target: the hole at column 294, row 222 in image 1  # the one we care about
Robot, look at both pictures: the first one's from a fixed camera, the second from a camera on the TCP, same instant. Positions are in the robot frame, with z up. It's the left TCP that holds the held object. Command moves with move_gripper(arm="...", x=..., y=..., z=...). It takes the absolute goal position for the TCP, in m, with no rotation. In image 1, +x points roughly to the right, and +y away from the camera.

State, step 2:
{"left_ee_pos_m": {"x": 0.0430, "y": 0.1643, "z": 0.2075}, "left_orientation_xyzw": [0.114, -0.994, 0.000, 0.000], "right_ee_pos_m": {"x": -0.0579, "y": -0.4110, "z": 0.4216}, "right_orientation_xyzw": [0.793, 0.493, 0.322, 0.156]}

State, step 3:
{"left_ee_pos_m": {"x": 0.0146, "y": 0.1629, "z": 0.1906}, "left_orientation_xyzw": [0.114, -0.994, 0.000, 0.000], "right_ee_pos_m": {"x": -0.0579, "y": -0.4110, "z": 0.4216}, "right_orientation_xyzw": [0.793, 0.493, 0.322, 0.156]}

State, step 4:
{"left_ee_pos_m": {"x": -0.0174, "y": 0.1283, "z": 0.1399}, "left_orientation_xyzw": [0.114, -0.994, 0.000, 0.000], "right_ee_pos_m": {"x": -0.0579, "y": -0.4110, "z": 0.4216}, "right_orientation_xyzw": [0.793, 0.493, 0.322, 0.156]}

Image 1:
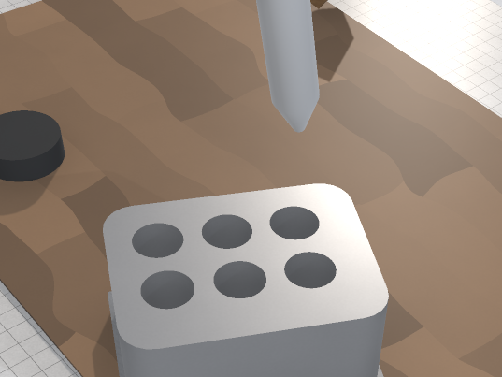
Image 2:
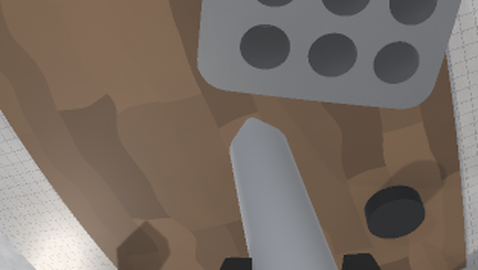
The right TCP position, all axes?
{"x": -0.0579, "y": -0.4110, "z": 0.4216}
